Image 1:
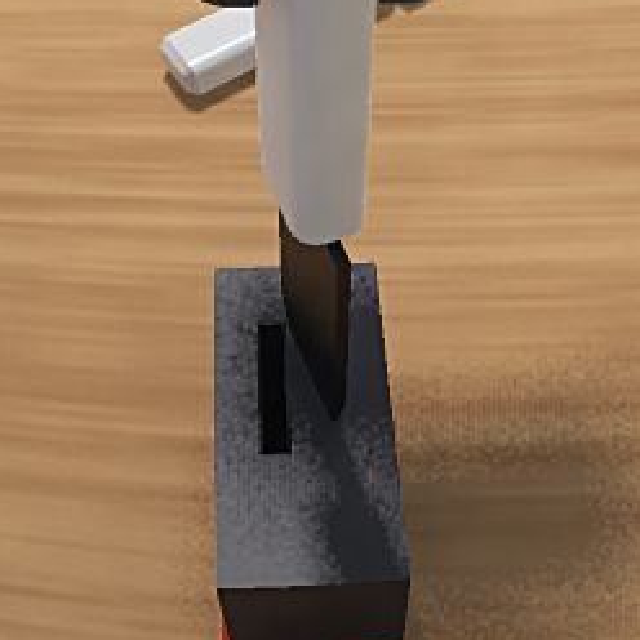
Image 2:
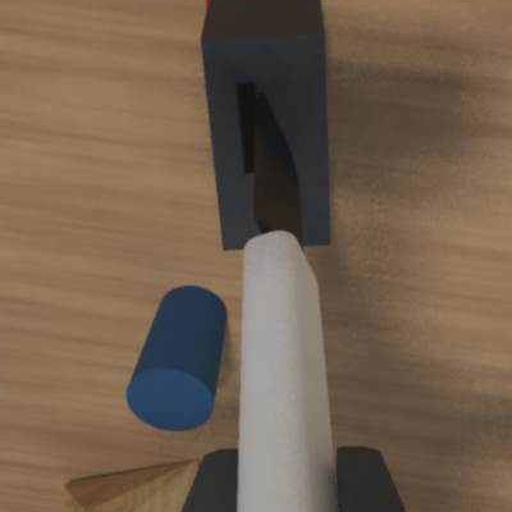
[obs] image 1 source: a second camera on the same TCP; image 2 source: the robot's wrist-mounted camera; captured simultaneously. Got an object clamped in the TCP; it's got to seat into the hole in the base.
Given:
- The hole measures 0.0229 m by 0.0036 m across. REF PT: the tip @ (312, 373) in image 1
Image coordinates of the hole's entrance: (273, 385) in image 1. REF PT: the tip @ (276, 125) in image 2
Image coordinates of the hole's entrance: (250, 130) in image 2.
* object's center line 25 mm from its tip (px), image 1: (312, 280)
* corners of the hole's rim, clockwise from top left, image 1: (259, 323), (282, 322), (288, 451), (263, 452)
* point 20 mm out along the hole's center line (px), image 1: (266, 308)
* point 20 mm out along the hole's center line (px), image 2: (247, 183)
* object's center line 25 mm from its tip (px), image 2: (279, 196)
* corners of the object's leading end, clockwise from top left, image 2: (259, 93), (263, 92), (292, 155), (288, 156)
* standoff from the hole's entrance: 0.5 mm
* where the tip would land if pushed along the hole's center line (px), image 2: (276, 123)
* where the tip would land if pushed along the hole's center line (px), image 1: (312, 375)
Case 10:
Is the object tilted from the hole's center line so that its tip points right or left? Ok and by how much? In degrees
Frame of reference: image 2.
left, 1 degree
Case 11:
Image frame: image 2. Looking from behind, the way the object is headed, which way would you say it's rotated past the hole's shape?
Counterclockwise.
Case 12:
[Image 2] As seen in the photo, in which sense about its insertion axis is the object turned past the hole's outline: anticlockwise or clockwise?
anticlockwise
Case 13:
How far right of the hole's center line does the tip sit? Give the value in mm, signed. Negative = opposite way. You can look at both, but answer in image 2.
+5.8
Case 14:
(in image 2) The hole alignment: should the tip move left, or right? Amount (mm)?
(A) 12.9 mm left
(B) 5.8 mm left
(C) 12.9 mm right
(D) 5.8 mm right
B
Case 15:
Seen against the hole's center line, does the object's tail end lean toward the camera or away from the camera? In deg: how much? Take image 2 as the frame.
away, 2 degrees
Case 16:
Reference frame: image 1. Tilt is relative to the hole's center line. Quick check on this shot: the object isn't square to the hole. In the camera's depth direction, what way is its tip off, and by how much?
Away from the camera, 2°
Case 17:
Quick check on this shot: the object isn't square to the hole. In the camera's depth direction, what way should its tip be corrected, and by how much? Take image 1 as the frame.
Toward the camera, 2°
